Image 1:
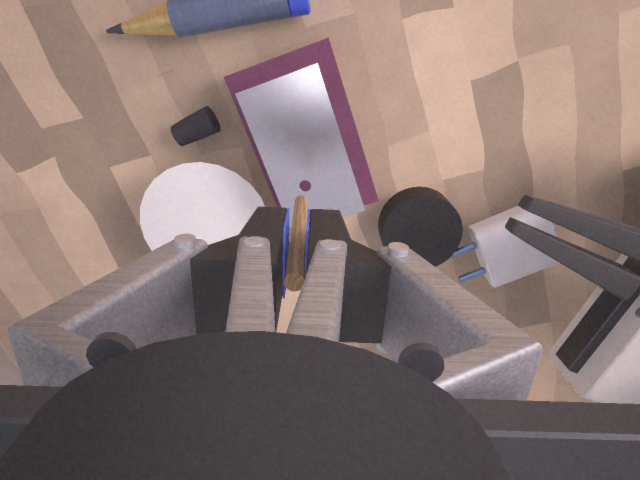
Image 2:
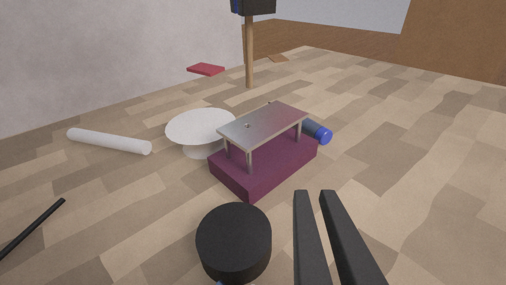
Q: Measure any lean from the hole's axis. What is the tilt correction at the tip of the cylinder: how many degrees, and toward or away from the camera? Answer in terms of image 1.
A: 2° toward the camera
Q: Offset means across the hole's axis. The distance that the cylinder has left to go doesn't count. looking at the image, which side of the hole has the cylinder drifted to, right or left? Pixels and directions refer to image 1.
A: left
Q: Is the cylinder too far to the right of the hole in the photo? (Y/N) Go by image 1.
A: N
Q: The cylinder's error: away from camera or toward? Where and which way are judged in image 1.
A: Toward the camera.
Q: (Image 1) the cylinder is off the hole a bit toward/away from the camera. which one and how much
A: toward, 3.3 mm
